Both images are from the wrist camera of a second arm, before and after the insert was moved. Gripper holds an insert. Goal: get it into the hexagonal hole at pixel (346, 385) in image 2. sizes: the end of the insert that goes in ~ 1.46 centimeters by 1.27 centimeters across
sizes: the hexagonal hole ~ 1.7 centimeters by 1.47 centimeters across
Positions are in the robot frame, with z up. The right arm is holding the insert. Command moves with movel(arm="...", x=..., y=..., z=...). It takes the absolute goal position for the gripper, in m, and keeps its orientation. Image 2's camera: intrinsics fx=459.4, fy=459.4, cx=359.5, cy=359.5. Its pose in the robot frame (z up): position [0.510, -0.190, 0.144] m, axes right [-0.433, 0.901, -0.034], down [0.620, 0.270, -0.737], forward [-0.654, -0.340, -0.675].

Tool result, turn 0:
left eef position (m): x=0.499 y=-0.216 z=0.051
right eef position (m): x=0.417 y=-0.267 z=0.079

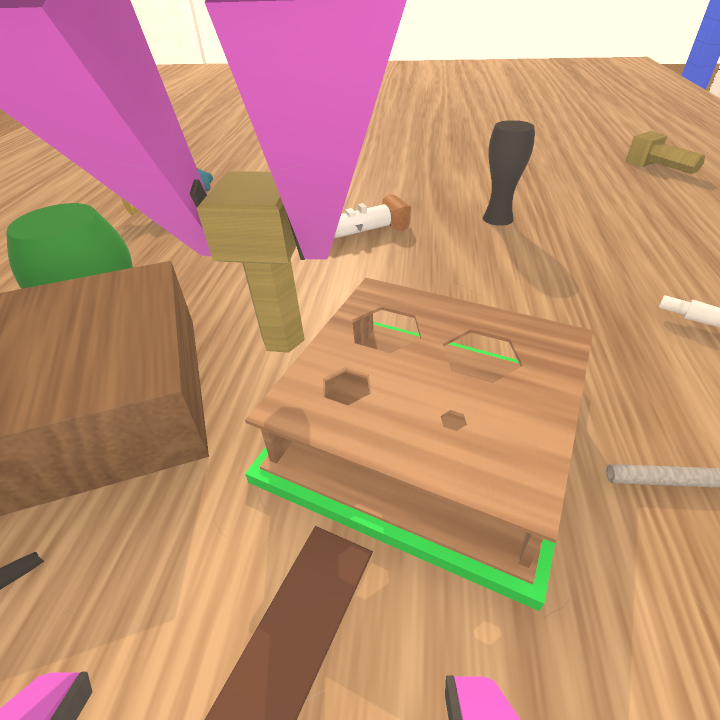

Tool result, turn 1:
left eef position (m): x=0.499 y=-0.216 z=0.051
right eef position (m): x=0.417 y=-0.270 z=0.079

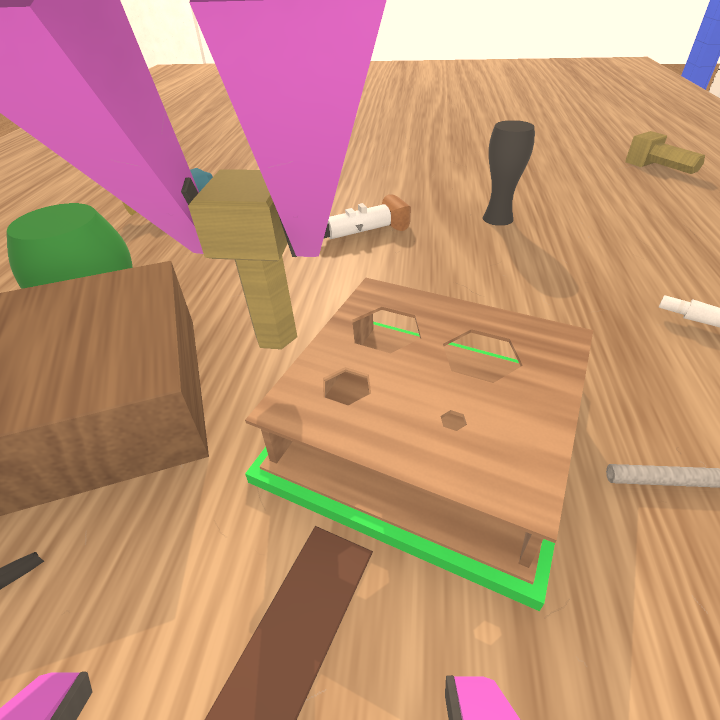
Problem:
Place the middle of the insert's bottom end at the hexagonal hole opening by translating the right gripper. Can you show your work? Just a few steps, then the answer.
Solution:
Now at x=0.417 y=-0.270 z=0.079
Move by x=-0.002 y=0.024 z=-0.014
x: 0.417 - 0.002 = 0.415
y: -0.270 + 0.024 = -0.246
z: 0.079 - 0.014 = 0.065
Answer: movel(arm="right", x=0.415, y=-0.246, z=0.065)
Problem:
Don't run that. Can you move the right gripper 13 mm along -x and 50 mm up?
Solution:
movel(arm="right", x=0.404, y=-0.270, z=0.129)
